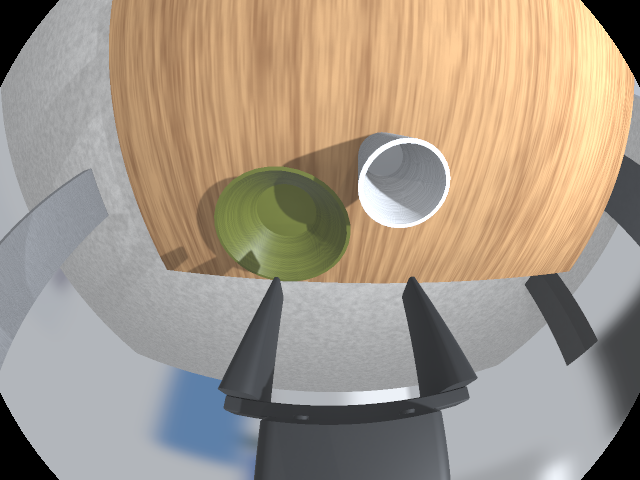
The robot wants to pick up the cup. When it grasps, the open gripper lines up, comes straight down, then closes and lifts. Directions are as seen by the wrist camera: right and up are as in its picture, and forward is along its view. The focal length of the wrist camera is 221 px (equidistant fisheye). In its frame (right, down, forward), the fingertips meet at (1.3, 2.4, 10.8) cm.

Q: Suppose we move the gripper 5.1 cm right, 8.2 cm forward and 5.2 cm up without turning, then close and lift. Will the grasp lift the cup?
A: No.

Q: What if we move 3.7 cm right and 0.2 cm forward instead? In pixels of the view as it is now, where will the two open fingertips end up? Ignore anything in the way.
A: (354, 286) and (459, 281)

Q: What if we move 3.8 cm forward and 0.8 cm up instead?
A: (291, 263) and (385, 263)

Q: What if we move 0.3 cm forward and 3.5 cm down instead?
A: (285, 346) and (398, 344)

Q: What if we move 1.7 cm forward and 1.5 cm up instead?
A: (286, 255) and (395, 256)

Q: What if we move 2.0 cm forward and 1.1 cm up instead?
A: (287, 261) and (393, 261)

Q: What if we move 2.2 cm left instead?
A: (241, 286) and (364, 288)

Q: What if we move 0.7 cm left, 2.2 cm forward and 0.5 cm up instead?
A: (276, 272) and (381, 272)

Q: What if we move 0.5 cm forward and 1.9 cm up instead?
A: (282, 249) and (403, 249)
